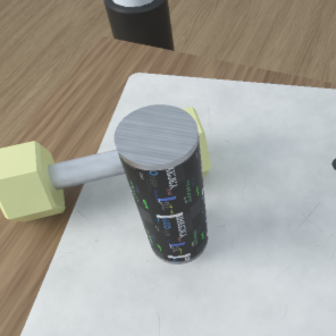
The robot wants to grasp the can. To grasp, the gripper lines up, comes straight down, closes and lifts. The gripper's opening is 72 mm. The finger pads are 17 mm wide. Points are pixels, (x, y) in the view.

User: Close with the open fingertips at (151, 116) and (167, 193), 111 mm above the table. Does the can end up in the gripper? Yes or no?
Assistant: Yes
